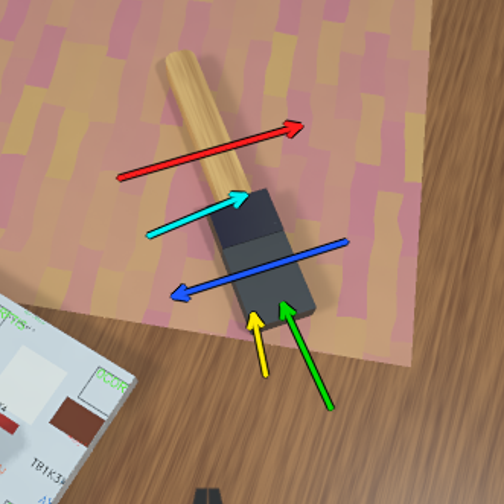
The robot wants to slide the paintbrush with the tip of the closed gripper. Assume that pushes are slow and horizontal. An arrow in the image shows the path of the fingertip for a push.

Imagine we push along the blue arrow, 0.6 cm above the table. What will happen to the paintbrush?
It slides, and turns clockwise by about 40° (seen from above).

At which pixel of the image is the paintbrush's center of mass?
(233, 197)

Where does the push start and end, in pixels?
From (345, 241) to (174, 296)
